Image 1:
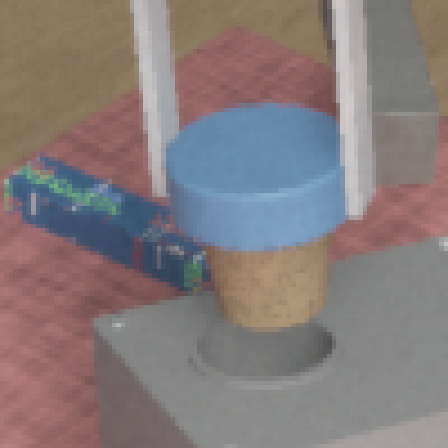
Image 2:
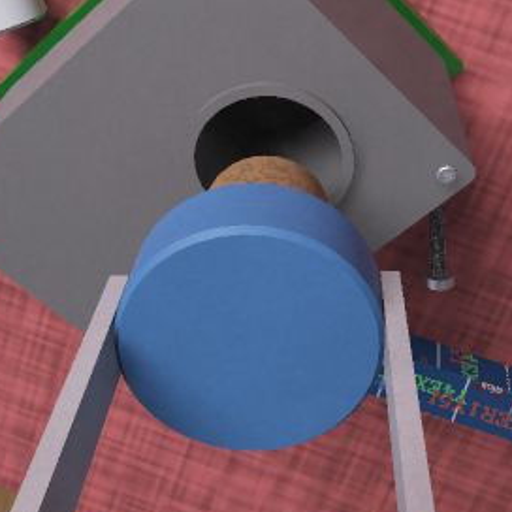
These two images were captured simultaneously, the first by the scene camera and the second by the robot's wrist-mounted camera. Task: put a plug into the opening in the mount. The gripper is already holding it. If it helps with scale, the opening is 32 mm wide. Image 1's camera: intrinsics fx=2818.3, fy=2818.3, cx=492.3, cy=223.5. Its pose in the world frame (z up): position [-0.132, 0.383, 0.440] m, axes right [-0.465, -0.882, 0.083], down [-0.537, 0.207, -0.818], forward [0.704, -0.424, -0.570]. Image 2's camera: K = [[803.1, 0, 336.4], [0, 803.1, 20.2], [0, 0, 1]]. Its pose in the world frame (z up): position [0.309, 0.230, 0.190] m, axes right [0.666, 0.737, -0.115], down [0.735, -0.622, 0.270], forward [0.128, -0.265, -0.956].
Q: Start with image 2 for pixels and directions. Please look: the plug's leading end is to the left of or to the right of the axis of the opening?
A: right
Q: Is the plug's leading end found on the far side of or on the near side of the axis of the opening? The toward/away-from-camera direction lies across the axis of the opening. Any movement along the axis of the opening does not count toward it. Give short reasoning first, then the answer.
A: Image 2: leading end at [267, 211], opening at [268, 161]
Image 1: leading end at [272, 298], opening at [265, 345]
Let g be the gap along the axis, d the offset away from image 2's camera, and s the offset to the right in image 2
s ≈ 1.2 mm
In image 2 it looks 10.1 mm out along the axis: 0.55 g + 0.84 d - 0.01 s = 10.1
In image 1 it looks 10.8 mm out along the axis: 0.88 g + 0.43 d + 0.23 s = 10.8
Solving: g = 8.9 mm, d = 6.2 mm
So: far side
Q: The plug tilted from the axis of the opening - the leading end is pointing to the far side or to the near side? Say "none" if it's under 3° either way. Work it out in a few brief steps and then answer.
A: Leading end at [267, 211]
30 mm back along its center line: [255, 303]
If it were straight, that would be at [252, 316]
The difference has a component of 12.6 px to the near side
At about 4.52 px/mm, that's 12.6 / 4.52 = 2.8 mm
Its tail end leans asin(2.8 / 30) = 5° that way, so its leading end points to the far side
So: far side
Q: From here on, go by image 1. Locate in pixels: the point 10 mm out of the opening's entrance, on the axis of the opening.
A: [264, 307]
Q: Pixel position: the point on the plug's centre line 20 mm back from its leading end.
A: [265, 226]
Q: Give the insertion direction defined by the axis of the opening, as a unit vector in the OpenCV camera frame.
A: [0.00, 0.90, 0.45]
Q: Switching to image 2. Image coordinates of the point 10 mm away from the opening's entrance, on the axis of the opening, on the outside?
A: [264, 188]
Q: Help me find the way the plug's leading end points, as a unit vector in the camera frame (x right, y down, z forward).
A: [-0.01, -0.30, 0.95]
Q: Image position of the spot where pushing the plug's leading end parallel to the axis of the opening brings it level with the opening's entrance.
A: [270, 186]
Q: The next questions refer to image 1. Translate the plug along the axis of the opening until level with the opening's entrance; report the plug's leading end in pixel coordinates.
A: [273, 332]
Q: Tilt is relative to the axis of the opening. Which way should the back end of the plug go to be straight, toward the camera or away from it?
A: Away from the camera, by 5°.
